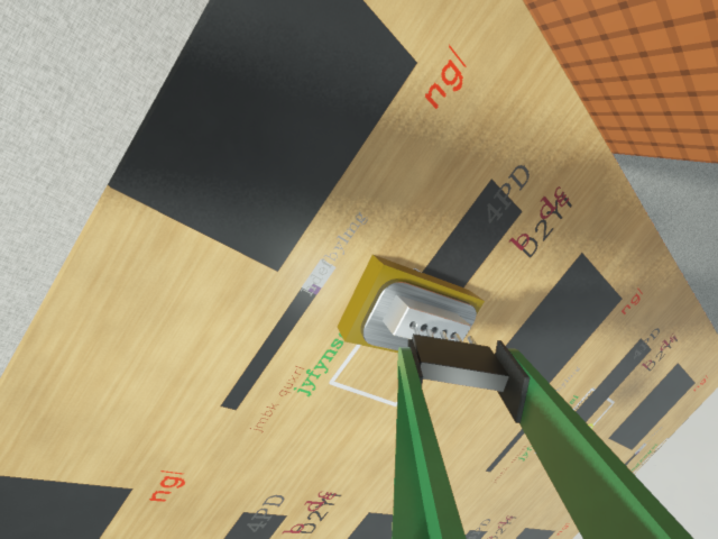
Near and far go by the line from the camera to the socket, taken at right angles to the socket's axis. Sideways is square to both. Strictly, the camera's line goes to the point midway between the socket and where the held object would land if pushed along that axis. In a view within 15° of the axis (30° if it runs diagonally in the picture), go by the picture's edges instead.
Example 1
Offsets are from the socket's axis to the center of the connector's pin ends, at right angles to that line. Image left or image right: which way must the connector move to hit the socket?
Image left

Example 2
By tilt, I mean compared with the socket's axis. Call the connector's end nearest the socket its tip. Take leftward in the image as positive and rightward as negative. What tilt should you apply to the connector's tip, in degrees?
11°

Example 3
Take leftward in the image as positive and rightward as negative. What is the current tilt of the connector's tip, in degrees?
-11°

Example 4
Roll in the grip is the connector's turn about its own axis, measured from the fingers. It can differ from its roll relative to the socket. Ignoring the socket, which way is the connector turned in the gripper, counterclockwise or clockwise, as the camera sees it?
It's turned clockwise in the gripper.

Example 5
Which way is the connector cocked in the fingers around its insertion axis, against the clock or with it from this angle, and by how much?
With the clock, 10°

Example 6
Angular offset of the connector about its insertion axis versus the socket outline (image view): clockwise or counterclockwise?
counterclockwise

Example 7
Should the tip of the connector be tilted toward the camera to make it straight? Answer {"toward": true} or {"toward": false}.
{"toward": true}
